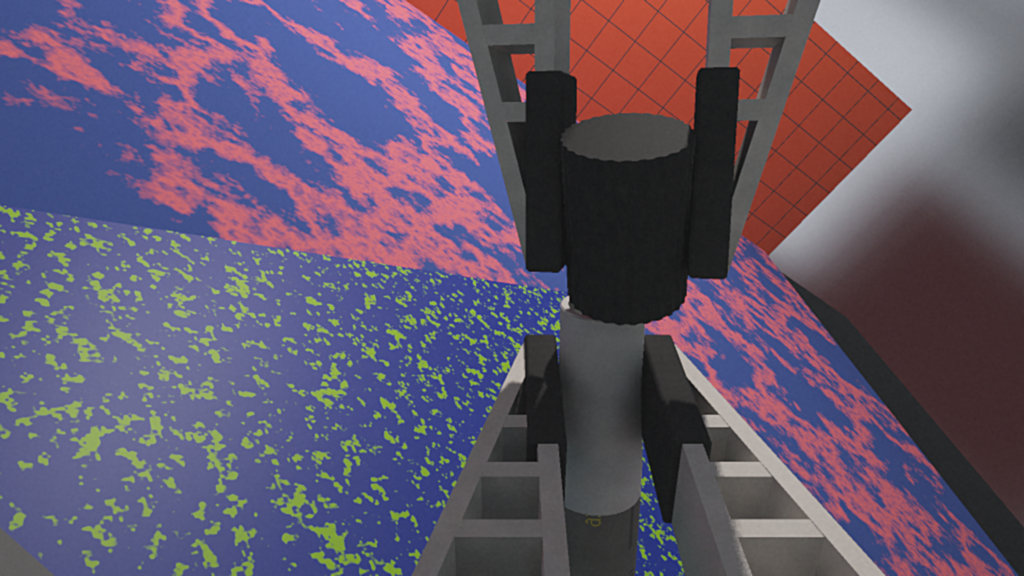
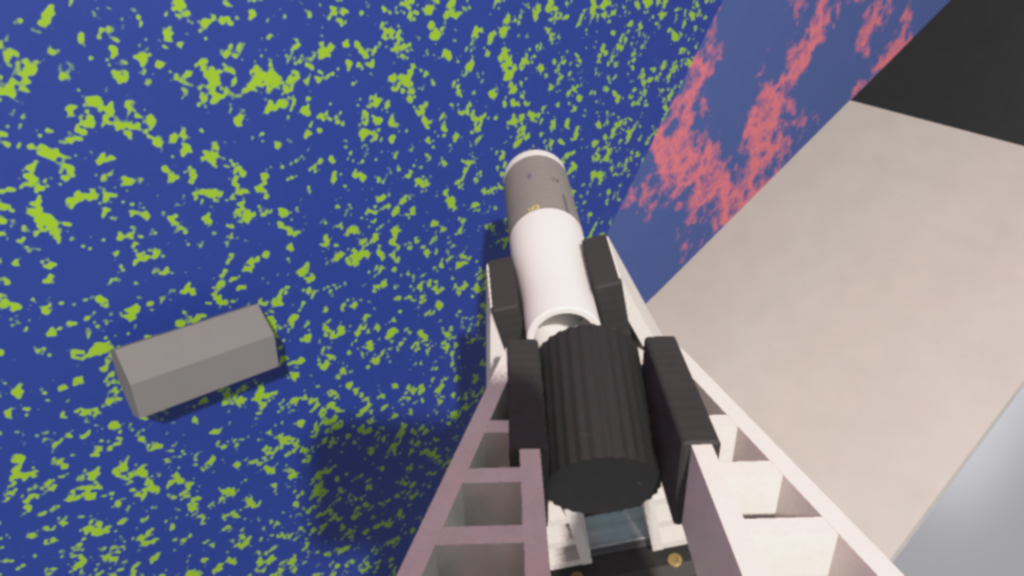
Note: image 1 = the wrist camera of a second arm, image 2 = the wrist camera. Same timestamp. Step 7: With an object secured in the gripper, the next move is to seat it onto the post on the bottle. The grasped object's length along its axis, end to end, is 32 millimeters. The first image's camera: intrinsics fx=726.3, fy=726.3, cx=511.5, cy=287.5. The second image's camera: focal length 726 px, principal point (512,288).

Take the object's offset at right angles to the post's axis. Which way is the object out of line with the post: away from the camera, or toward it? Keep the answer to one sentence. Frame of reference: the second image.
It is out of line away from the camera.
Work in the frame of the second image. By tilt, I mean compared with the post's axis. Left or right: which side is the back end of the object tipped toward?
Left
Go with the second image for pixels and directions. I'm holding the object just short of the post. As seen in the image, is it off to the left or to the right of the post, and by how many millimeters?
To the right, 4 mm
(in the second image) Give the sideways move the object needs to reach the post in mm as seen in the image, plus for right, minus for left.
-4 mm
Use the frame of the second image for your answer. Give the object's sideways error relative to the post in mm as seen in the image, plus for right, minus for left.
+4 mm
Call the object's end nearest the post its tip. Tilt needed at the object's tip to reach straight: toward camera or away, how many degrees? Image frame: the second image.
Away, 12°
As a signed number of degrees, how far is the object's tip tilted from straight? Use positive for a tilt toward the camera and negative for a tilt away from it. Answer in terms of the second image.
+12°
